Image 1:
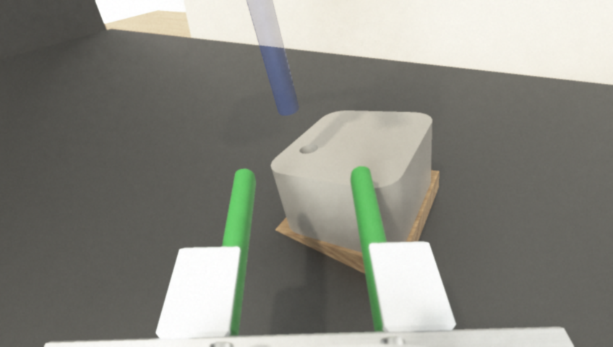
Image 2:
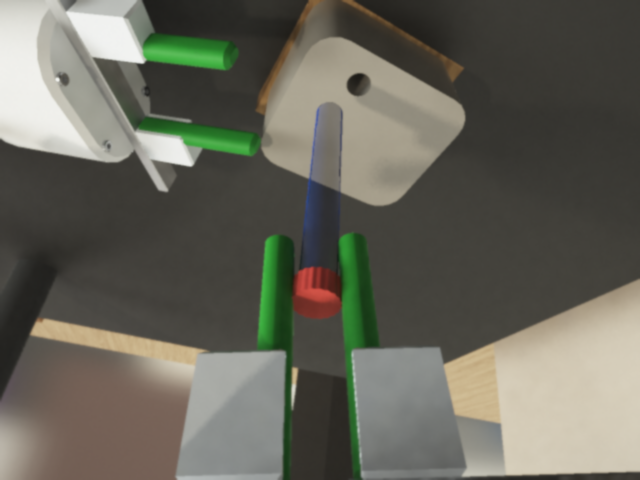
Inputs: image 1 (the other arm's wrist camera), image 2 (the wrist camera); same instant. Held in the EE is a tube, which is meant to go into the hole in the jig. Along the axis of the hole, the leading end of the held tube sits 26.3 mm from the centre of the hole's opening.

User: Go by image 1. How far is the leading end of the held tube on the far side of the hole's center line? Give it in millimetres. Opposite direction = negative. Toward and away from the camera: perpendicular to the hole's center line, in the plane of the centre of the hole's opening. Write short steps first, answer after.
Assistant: Image 1: tip at (289,111), hole at (308,149)
Image 2: tip at (329,112), hole at (358,84)
Let g be the gap along the axis, d the offset away from image 1's camera, and s the offset to the right in image 1
s ≈ -5.2 mm
In image 1 it looks 18.3 mm out along the axis: 0.89 g + 0.45 d + 0.01 s = 18.3
In image 2 it looks -11.4 mm across the axis (right is positive): 1.0 d - 0.01 s = -11.4
Solving: g = 26.4 mm, d = -11.5 mm
=> -11.5

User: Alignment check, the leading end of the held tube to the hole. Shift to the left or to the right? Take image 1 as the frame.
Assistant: right

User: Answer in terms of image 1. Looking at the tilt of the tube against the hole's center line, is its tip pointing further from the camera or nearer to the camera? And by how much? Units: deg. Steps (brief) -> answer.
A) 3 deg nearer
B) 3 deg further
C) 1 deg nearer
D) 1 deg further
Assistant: If it were straight, the tube would be seen about 71° from end-on
It's seen about 68° from end-on
Its rear end leans 71 - 68 = 3° nearer to the camera, so its tip points further from the camera
=> B
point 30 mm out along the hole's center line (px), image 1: (296,93)
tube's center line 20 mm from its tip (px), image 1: (277,66)
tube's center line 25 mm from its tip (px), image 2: (326,153)
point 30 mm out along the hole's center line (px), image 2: (363,126)
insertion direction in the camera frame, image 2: [0.00, -0.73, 0.68]
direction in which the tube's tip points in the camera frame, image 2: [0.05, -0.72, 0.69]
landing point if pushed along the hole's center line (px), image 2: (328,77)
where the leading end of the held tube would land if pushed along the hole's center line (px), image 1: (301,161)

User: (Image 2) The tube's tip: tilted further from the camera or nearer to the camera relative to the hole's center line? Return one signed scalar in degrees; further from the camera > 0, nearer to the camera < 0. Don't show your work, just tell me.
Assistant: 1

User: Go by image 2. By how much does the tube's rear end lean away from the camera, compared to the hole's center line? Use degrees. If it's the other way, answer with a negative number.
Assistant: -1

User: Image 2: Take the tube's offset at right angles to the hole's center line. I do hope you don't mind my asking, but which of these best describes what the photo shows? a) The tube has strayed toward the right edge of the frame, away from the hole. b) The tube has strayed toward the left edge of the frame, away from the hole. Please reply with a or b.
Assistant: b

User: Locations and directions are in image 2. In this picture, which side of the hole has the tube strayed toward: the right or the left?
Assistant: It has strayed toward the left.
